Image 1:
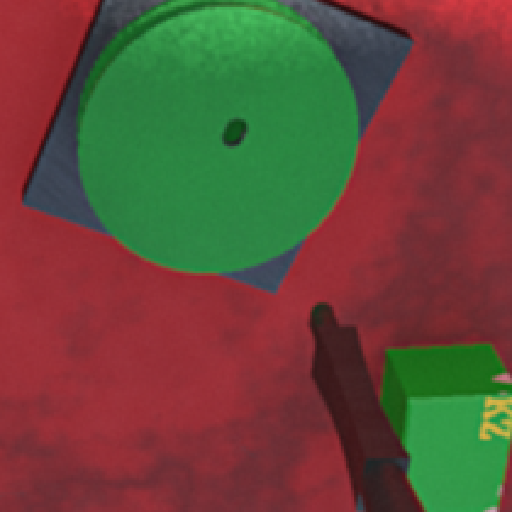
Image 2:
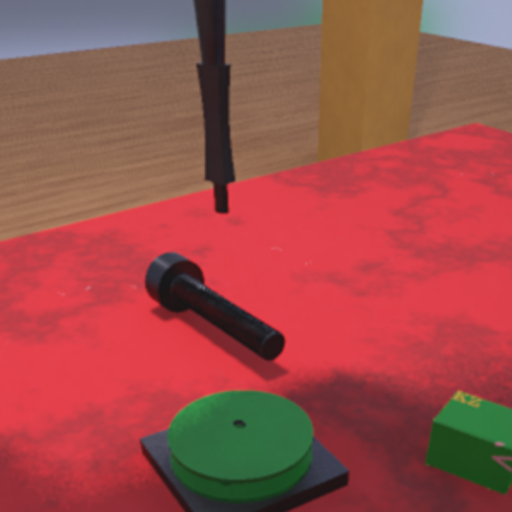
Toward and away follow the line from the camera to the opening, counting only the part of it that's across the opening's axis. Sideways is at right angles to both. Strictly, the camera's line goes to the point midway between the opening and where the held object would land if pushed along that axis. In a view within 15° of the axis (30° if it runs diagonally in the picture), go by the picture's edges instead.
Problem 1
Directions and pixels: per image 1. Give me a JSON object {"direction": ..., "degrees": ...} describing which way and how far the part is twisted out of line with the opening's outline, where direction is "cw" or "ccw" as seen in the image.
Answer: {"direction": "ccw", "degrees": 21}
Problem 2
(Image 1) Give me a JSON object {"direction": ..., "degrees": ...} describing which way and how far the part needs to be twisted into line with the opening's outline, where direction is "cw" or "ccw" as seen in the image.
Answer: {"direction": "cw", "degrees": 21}
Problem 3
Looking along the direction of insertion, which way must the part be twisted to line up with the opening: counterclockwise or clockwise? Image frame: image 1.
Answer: clockwise
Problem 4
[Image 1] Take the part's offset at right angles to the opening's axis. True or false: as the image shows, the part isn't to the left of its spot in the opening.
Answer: True
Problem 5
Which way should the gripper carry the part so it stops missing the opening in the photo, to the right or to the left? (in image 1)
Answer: It should carry it to the left.
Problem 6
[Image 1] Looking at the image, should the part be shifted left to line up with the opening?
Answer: Yes
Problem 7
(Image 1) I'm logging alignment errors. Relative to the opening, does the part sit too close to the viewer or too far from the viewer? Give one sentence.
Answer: It sits too close to the viewer.
